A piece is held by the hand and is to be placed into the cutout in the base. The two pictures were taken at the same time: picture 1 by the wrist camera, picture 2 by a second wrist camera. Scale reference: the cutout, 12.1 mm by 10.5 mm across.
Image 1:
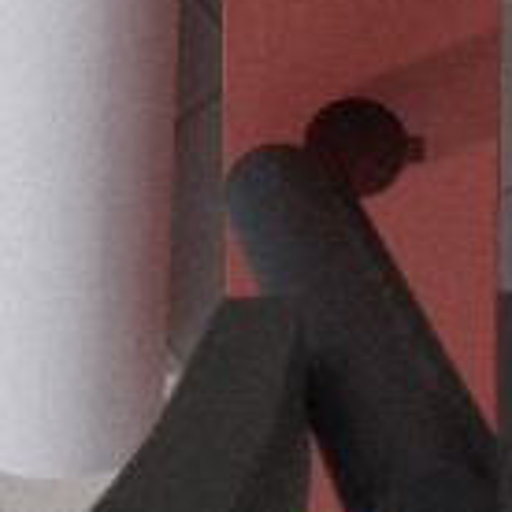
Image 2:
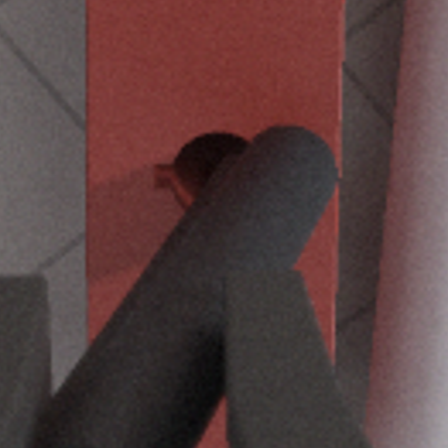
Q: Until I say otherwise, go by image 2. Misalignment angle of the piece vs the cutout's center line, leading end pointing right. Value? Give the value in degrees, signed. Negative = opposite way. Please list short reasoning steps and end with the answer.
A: Leading end at (290, 170)
50 mm back along its center line: (153, 392)
If it were straight, that would be at (312, 403)
The difference has a component of 158.9 px left
At about 12.61 px/mm, that's 158.9 / 12.61 = 12.6 mm
Its rear end leans asin(12.6 / 50) = 15° that way, so its leading end points right
Answer: 15
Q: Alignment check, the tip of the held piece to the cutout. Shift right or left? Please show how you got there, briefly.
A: Leading end at (290, 170), cutout at (218, 178)
Gap along the axis ≈ 4.9 mm
Pushed straight in, it lands at (288, 153)
Its miss has a component of 70.7 px right
Scale that way ≈ 9.39 px/mm
Offset = 70.7 / 9.39 = 7.5 mm
Answer: left
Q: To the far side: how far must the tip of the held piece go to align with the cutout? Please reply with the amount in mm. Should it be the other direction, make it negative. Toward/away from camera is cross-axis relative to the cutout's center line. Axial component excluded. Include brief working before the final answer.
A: Image 2: leading end at (290, 170), cutout at (218, 178)
Image 1: leading end at (275, 192), cutout at (355, 148)
Let g be the gap along the axis, d the offset away from image 2's camera, and s the offset to the right in image 2
s ≈ 7.5 mm
In image 2 it looks -0.8 mm out along the axis: 0.37 g + 0.93 d - 0.05 s = -0.8
In image 1 it looks 5.5 mm out along the axis: 0.33 g - 0.92 d + 0.23 s = 5.5
Solving: g = 4.8 mm, d = -2.4 mm
Answer: 2.4
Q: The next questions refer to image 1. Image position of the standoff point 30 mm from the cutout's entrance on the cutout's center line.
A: (333, 264)
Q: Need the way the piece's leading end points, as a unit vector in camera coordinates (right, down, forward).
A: [-0.24, -0.22, 0.95]
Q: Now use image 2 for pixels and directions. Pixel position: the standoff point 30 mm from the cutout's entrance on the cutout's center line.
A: (218, 299)
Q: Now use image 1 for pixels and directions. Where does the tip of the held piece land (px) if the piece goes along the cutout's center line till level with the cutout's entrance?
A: (280, 175)
